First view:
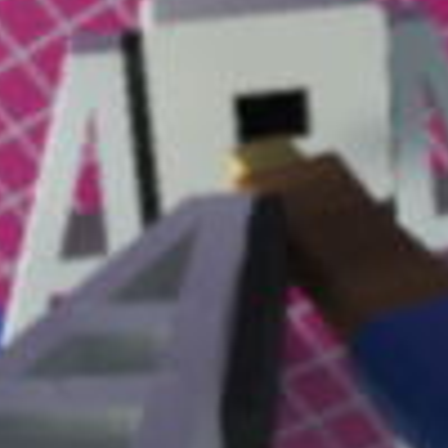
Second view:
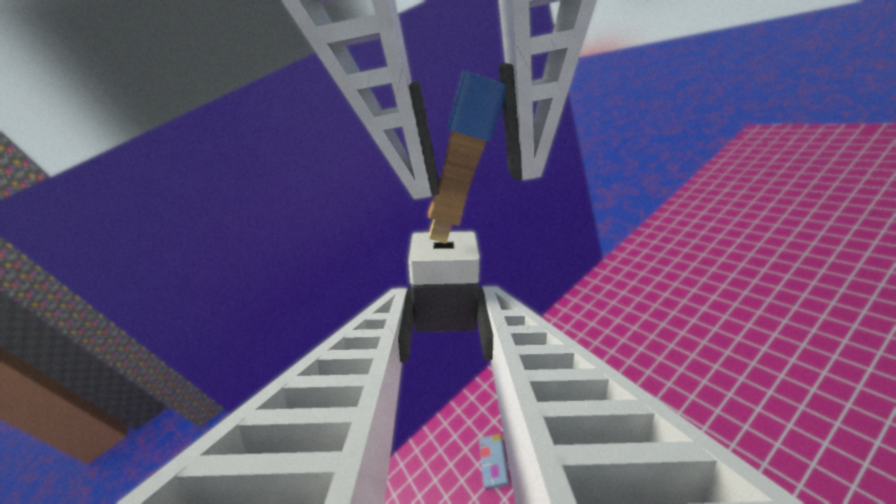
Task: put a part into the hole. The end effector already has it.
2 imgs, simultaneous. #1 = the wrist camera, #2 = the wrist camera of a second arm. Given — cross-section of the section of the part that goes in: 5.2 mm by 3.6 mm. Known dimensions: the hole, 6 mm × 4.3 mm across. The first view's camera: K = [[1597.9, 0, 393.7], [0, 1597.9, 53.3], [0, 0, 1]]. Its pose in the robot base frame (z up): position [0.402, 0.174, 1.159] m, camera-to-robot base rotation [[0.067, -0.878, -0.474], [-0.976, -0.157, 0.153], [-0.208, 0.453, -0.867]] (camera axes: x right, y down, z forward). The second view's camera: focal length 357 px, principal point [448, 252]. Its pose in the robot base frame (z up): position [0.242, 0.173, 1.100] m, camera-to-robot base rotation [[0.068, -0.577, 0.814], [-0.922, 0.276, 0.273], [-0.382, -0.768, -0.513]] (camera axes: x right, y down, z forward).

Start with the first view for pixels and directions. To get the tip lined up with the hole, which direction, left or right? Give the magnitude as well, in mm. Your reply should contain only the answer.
Right, 2.0 mm
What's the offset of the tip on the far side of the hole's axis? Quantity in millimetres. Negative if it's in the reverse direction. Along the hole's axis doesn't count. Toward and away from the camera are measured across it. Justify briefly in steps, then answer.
The first view: tip at [257, 160], hole at [272, 116]
The second view: tip at [437, 238], hole at [443, 245]
Let g be the gap along the axis, d the offset away from the first view's camera, and s the offset to the right in the first view
s ≈ -2.0 mm
In the first view it looks 3.3 mm out along the axis: 0.42 g + 0.91 d + 0.02 s = 3.3
In the second view it looks 2.0 mm out along the axis: 0.89 g - 0.46 d + 0.06 s = 2.0
Solving: g = 3.5 mm, d = 2.1 mm
Final answer: 2.1
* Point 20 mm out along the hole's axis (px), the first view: [298, 227]
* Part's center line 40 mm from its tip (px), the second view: [480, 96]
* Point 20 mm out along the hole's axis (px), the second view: [442, 181]
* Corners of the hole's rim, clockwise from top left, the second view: [434, 242], [453, 241], [453, 248], [433, 248]
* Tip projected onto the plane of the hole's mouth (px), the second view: [438, 249]
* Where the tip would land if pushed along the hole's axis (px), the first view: [254, 142]
